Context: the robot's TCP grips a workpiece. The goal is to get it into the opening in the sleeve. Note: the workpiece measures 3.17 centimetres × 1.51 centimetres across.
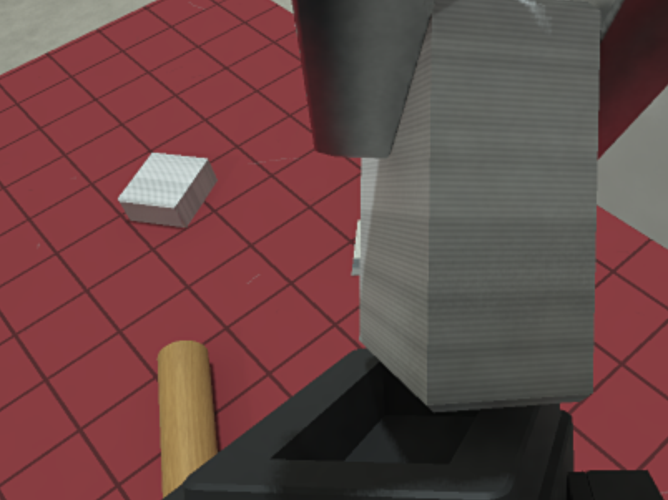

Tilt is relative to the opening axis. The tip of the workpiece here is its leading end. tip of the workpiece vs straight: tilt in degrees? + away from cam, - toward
-4°
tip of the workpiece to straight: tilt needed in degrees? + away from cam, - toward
+4°
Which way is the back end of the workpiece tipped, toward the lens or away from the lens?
Away from the lens
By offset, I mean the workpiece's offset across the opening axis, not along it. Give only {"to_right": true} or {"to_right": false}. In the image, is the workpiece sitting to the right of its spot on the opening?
{"to_right": true}
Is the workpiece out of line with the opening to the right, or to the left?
right
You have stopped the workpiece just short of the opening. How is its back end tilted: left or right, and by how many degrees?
Right, 3°
